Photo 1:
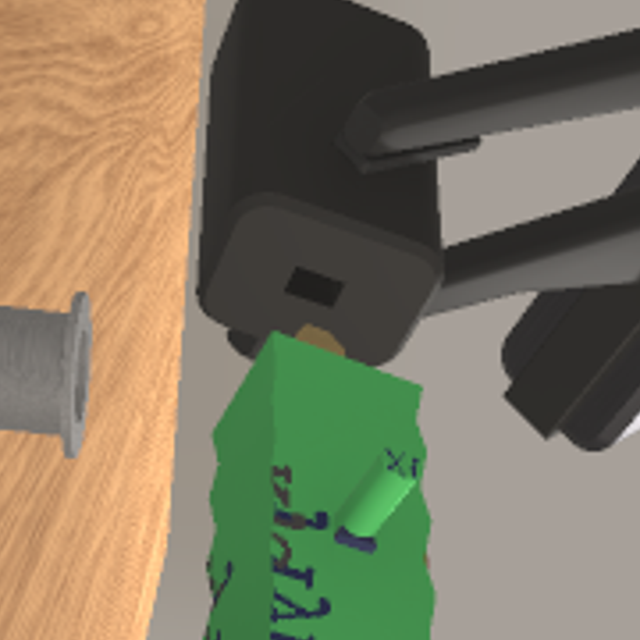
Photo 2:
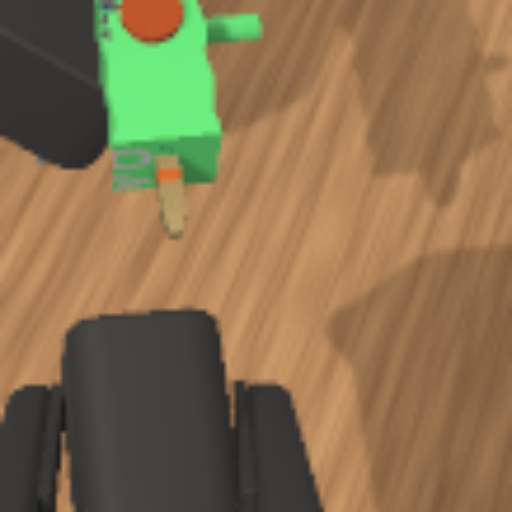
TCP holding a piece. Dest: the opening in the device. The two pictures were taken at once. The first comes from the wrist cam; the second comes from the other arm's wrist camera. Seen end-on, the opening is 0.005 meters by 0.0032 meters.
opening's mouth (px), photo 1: (314, 287)
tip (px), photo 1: (314, 333)
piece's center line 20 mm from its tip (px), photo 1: (316, 512)
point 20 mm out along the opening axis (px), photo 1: (314, 444)
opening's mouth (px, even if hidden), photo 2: (138, 346)
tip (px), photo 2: (175, 235)
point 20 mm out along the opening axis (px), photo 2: (118, 177)
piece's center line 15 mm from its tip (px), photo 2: (160, 117)
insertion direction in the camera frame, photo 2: [0.11, 0.87, -0.48]
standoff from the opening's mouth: 13.4 mm
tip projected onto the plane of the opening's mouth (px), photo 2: (191, 349)
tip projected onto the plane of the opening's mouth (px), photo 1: (314, 229)

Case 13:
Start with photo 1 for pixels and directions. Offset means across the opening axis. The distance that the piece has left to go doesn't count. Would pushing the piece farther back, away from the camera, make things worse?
No

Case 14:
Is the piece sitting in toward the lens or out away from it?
in

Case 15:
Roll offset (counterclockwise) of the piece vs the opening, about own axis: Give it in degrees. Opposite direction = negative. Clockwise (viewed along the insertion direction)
-4

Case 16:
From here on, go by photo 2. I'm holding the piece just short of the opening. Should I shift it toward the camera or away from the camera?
I should shift it toward the camera.
